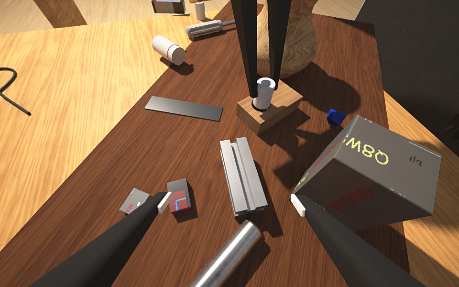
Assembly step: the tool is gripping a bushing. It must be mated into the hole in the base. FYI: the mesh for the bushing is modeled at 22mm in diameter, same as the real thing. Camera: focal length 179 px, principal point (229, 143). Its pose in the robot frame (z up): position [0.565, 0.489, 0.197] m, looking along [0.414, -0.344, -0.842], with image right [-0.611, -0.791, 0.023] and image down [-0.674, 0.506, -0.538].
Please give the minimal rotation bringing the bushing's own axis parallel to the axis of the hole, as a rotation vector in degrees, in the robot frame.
[0, 0, 0]
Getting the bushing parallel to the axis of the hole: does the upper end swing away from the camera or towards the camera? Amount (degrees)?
0°
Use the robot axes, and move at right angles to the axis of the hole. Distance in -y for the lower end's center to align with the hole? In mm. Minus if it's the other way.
-0.2
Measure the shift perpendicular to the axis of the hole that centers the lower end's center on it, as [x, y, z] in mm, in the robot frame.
[0.1, 0.2, 0.0]
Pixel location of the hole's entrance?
(261, 104)
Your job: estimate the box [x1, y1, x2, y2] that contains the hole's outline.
[252, 98, 269, 110]
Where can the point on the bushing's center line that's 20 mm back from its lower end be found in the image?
(264, 91)
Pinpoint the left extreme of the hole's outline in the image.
(252, 102)
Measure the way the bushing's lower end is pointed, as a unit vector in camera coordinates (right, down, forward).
[-0.02, 0.54, 0.84]
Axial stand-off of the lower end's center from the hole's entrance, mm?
2.6 mm
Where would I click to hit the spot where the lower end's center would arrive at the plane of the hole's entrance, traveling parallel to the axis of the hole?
(261, 104)
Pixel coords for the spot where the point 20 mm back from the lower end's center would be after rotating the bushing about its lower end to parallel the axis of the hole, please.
(264, 91)
